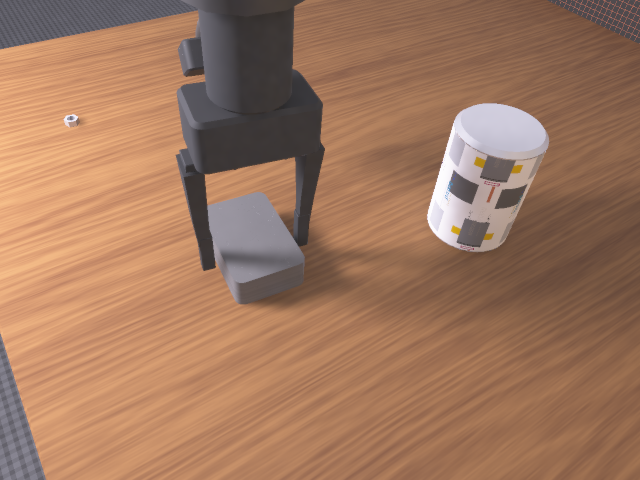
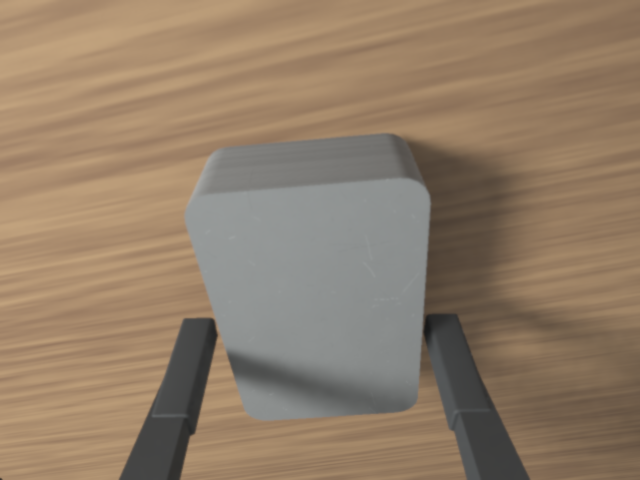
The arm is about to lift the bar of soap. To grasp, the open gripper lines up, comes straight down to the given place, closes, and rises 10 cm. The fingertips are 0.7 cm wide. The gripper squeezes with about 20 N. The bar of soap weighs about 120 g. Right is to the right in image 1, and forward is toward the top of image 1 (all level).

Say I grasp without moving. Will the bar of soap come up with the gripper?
Yes
